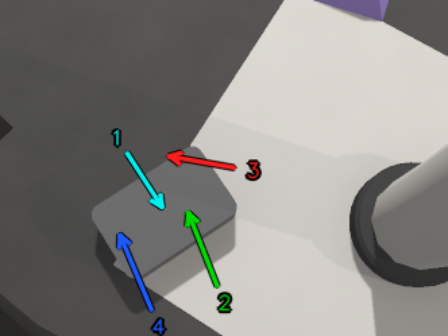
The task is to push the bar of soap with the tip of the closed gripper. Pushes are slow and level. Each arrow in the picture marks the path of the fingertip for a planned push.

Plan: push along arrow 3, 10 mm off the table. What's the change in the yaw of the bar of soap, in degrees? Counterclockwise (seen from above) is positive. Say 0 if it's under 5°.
34
